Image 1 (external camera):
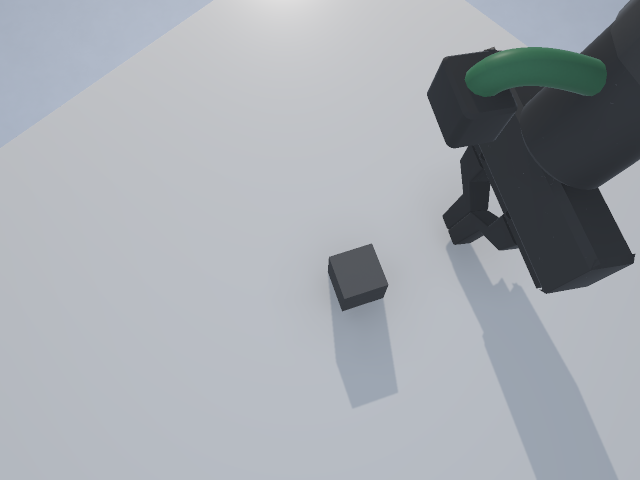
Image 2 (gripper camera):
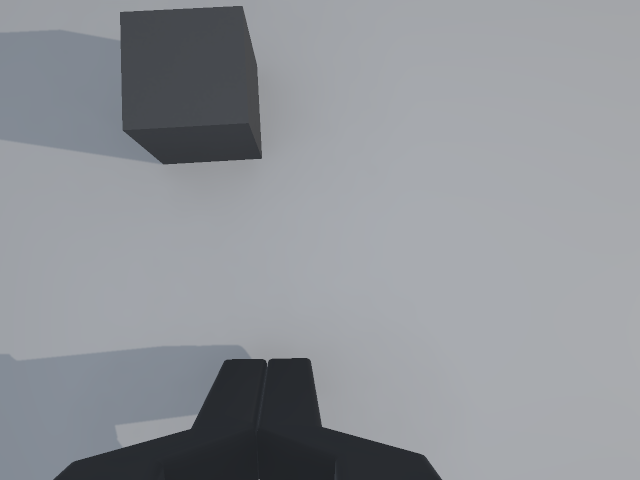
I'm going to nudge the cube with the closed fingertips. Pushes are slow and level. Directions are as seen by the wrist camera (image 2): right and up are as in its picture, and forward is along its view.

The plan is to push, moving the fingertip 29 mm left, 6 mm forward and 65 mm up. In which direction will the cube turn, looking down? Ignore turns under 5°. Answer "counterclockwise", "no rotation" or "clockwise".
clockwise
